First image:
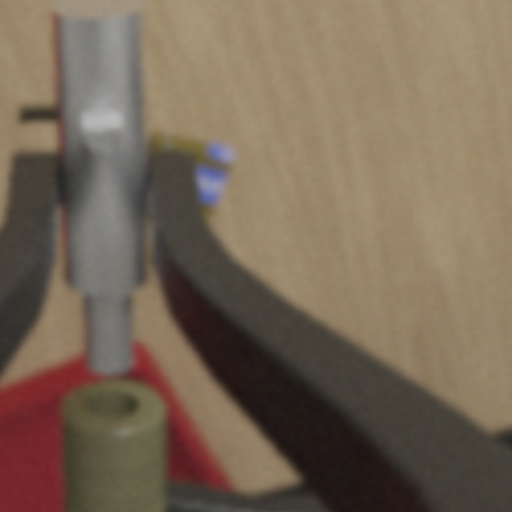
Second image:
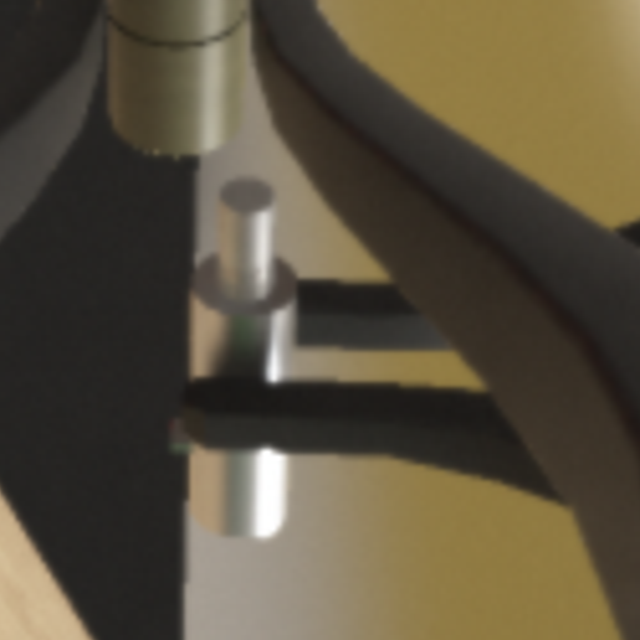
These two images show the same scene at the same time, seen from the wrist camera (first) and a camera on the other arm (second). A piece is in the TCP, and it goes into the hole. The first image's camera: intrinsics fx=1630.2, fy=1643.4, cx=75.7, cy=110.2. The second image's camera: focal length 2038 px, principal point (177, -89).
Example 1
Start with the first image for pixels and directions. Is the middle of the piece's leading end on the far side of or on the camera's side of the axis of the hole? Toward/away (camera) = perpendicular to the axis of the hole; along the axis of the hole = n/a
Camera's side
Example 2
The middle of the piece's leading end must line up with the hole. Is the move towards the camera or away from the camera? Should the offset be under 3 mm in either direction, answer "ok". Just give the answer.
Away
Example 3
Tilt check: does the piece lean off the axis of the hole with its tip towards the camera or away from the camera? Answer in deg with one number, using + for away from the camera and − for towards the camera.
0
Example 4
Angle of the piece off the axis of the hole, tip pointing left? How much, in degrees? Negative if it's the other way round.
-1
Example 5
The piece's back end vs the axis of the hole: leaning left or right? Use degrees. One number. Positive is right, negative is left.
-1
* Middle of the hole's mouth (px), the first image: (113, 404)
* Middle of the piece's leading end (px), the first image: (109, 363)
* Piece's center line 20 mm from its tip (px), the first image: (103, 177)
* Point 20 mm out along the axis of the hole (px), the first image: (111, 230)
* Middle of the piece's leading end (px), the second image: (247, 195)
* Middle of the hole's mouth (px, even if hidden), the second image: (177, 118)
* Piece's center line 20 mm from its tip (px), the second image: (242, 368)
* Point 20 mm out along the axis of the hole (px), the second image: (177, 303)
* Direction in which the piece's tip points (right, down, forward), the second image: [0.00, -0.85, -0.53]
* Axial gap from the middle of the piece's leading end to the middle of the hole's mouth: 8 mm
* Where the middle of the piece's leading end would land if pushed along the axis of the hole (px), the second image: (248, 118)
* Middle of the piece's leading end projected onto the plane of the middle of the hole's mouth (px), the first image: (110, 433)
